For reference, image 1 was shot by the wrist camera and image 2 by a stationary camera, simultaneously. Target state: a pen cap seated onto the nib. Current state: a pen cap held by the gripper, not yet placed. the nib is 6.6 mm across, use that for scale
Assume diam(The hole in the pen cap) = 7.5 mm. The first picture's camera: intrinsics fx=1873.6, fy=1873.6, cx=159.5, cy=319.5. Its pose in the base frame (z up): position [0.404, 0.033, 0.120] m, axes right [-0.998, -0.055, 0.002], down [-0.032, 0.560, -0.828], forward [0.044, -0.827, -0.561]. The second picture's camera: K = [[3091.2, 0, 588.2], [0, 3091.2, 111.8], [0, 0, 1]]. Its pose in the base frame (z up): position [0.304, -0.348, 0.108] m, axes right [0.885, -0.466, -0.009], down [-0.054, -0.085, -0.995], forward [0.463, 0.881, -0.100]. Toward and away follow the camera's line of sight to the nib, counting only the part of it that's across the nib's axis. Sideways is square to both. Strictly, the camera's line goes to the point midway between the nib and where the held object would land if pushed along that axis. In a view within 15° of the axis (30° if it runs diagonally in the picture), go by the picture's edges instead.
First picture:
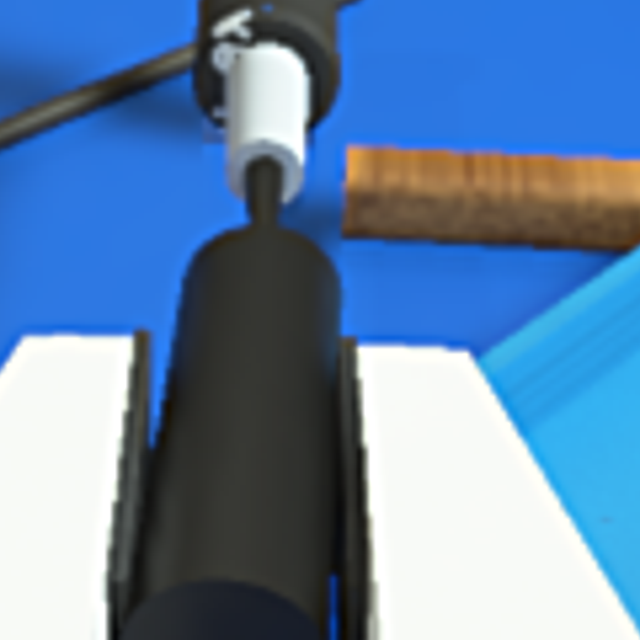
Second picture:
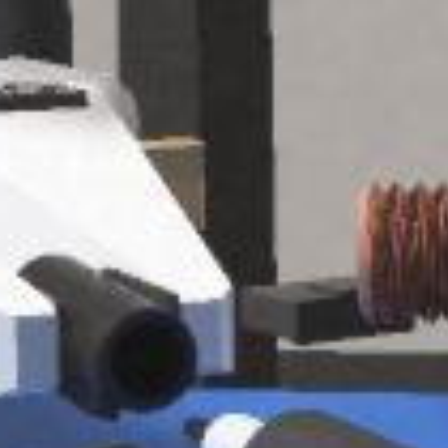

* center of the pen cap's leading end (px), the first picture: (262, 291)
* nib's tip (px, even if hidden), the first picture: (263, 245)
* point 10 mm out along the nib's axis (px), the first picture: (261, 325)
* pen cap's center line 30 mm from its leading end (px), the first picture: (229, 602)
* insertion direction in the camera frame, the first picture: [0.05, -0.56, 0.83]
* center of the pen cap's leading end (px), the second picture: (148, 361)
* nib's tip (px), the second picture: (193, 426)
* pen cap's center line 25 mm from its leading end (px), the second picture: (76, 316)
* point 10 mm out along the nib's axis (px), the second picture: (156, 408)
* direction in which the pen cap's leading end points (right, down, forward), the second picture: [0.43, 0.11, -0.90]
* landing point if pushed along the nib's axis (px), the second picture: (193, 381)
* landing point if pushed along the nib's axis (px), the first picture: (263, 194)

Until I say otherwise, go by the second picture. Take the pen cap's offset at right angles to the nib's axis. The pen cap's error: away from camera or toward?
Toward the camera.

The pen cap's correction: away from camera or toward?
Away from the camera.

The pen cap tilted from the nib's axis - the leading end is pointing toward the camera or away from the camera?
toward

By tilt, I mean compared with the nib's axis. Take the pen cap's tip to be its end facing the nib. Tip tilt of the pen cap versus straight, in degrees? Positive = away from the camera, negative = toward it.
-2°

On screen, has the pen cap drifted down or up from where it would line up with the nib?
Up

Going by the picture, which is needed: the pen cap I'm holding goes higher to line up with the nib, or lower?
lower

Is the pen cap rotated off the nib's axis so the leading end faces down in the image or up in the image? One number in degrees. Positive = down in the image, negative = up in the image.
3

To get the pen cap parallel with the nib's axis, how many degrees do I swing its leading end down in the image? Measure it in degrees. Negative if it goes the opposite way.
-3
